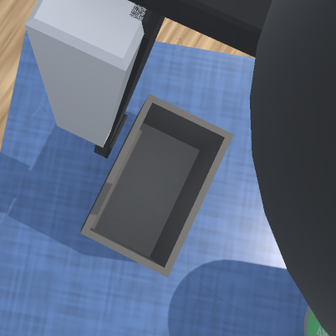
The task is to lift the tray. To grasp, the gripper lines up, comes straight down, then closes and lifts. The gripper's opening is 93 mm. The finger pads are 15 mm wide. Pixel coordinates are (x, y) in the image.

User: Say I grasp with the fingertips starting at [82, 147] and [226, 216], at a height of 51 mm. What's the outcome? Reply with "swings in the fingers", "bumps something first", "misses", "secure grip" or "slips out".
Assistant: secure grip
